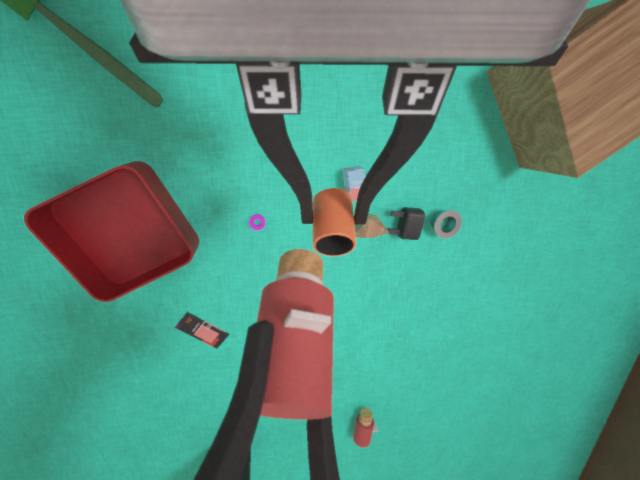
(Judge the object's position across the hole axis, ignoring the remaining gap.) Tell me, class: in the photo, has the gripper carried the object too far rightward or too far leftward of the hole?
It has carried it too far leftward.

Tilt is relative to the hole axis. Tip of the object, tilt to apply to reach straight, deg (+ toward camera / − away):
5°

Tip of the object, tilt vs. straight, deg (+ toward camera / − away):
-5°

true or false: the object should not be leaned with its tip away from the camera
true

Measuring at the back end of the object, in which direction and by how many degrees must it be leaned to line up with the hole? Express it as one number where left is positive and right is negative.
-3°

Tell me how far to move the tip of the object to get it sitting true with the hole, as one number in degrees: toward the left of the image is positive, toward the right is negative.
3°

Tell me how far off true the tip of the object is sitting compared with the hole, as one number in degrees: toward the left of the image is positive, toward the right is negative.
-3°

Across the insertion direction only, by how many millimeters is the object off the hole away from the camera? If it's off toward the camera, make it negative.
-15.7 mm
